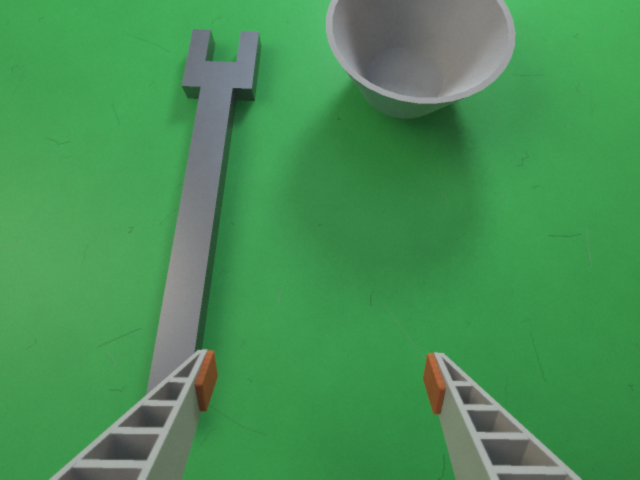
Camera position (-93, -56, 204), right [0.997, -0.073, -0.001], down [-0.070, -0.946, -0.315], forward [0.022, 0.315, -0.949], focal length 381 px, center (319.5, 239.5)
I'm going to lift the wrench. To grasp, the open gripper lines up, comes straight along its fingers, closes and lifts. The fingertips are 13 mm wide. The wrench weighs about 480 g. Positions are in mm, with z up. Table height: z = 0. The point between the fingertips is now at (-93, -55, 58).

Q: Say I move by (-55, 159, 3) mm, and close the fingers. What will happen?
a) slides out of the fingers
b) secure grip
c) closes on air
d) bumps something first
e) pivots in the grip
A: c

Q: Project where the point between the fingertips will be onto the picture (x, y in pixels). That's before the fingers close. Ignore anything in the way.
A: (182, 30)

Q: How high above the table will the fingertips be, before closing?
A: 60 mm

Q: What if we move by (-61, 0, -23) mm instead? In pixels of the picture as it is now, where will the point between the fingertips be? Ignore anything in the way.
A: (175, 375)

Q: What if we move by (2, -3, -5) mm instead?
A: (327, 372)
